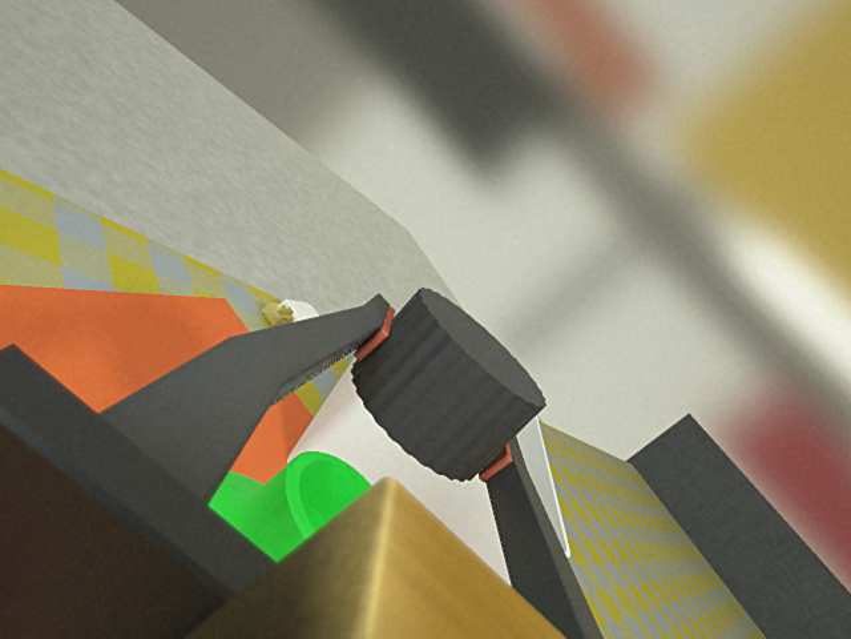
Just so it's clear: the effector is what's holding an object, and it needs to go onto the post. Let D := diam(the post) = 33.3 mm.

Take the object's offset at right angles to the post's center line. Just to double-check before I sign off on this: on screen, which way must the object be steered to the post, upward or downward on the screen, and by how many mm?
Downward, 6.5 mm
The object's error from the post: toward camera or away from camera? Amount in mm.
Away from camera, 18.5 mm.
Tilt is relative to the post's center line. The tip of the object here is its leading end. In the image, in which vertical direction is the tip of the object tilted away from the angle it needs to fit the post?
Down
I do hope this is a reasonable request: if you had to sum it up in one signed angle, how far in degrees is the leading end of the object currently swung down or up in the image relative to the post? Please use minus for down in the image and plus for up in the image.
-5.5°
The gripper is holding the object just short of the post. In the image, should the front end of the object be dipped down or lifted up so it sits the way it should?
up
